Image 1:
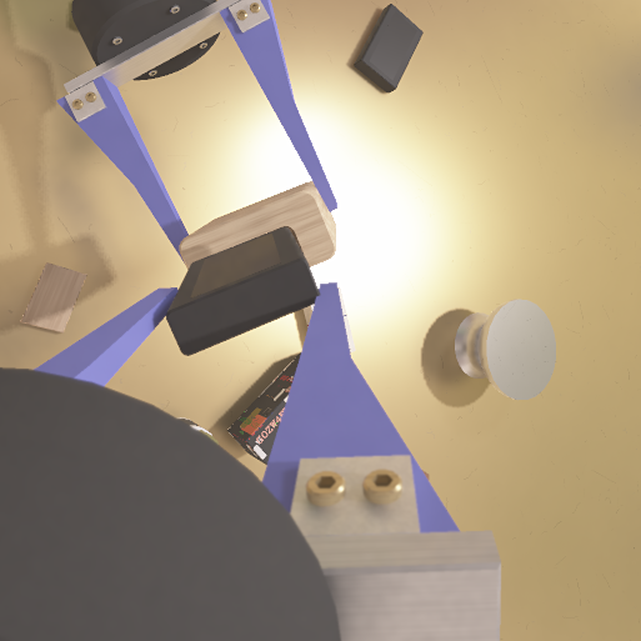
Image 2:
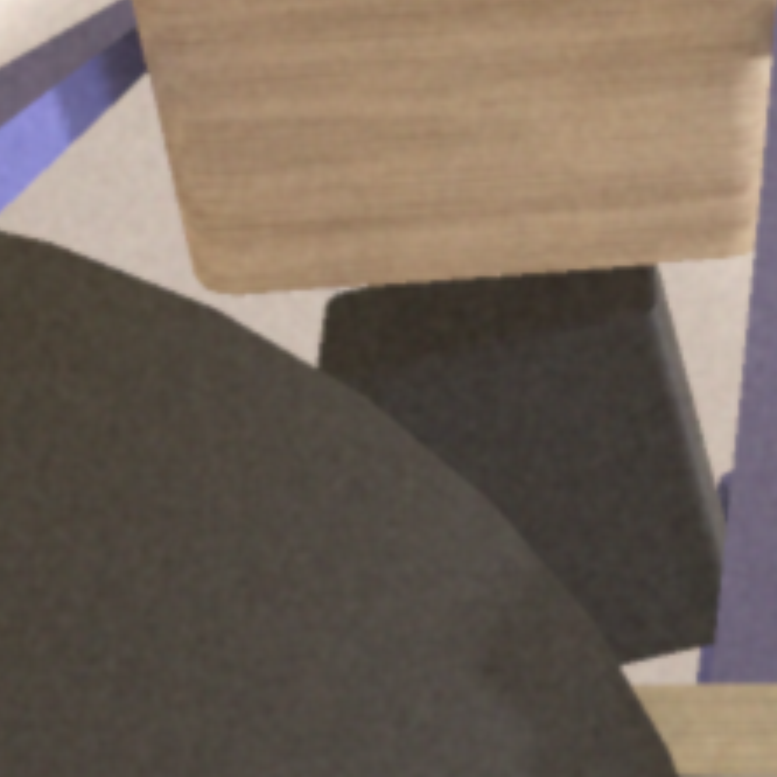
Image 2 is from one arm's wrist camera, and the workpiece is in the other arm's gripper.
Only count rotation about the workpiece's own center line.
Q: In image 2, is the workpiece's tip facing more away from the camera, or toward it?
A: Toward
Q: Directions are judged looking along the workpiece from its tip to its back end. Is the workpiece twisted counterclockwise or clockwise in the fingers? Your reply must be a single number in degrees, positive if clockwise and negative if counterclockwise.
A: 18
